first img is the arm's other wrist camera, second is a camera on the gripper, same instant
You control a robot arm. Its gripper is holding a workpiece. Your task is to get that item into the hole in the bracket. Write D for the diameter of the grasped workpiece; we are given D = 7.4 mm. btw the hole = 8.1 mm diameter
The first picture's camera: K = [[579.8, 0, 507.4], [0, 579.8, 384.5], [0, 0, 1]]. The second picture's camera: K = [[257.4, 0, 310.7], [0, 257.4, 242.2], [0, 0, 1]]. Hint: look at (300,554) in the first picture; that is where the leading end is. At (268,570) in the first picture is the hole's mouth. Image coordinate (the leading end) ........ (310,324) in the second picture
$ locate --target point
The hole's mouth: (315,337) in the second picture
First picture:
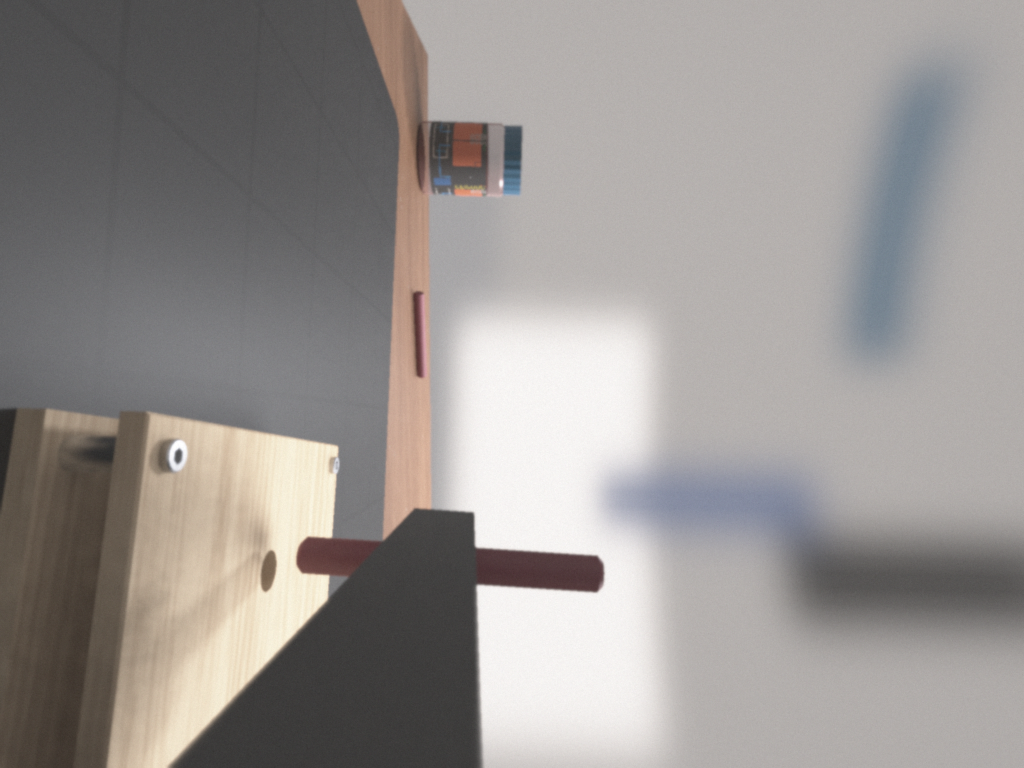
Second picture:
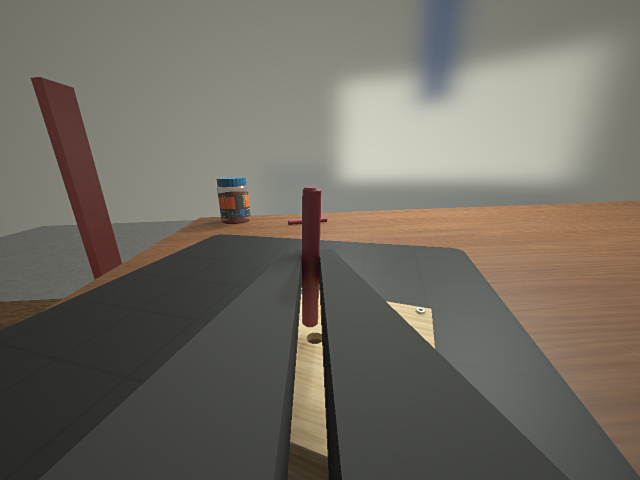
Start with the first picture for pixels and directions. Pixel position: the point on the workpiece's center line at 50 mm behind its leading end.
(544,570)

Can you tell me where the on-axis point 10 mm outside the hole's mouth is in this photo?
(318,572)

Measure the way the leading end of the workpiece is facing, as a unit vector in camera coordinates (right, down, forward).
[-1.00, -0.07, -0.01]

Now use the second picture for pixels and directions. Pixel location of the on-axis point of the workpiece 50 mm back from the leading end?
(311,217)

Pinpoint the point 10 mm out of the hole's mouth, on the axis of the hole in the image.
(314,319)

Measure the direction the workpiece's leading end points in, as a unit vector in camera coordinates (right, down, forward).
[-0.01, 0.95, 0.31]

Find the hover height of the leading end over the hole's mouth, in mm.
5 mm

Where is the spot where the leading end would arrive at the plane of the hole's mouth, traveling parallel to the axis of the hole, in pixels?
(310,333)

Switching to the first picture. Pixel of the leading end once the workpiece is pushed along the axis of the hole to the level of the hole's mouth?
(274,553)

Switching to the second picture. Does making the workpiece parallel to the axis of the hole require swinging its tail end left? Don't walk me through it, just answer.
Yes

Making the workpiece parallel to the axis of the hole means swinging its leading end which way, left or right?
Right

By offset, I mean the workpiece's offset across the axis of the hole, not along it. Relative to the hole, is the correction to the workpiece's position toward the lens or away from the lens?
Toward the lens

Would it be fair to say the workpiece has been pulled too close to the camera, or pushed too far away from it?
pushed

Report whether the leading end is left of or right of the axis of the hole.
Left
